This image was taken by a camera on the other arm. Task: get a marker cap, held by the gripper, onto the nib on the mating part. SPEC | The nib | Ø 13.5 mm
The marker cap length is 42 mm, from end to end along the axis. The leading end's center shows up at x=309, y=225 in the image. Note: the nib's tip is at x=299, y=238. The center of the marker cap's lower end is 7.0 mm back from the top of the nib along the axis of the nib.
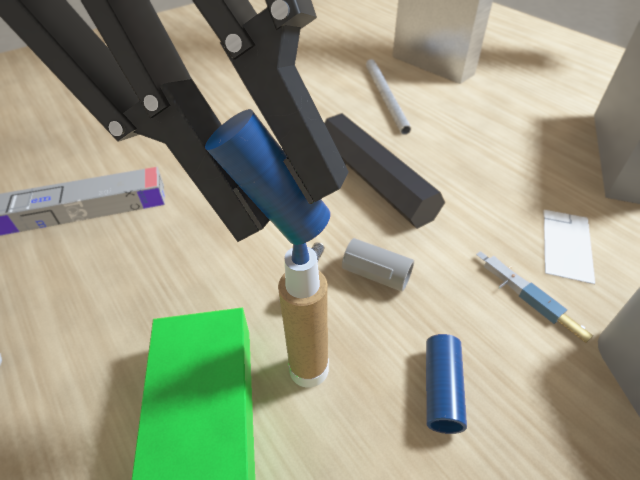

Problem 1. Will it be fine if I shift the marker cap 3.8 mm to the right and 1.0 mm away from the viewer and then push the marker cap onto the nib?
Not yet. That move goes the wrong way. Swing the marker cap's tail end 31 degrees to the right and 9 degrees toward the viewer, pivoting on its leading end. Shift the marker cap 3.8 mm to the left and 1.0 mm away from the viewer. Then guide it straight on.
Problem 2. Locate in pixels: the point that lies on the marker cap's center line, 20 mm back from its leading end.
x=274, y=183
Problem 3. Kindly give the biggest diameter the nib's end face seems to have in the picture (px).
11
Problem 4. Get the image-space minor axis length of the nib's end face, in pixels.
8
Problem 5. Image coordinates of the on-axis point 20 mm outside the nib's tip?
x=295, y=195
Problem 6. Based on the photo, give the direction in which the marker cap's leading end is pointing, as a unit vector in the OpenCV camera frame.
[0.54, 0.65, 0.54]
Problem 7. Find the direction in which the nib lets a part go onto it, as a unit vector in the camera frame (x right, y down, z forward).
[0.02, 0.69, 0.73]
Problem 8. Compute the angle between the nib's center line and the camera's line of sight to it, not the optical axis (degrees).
43
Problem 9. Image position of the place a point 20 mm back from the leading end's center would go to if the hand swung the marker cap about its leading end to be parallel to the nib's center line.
x=306, y=180
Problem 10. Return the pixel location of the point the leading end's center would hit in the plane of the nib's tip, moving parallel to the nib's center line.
x=309, y=239
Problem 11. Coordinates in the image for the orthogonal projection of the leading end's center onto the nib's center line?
x=298, y=224
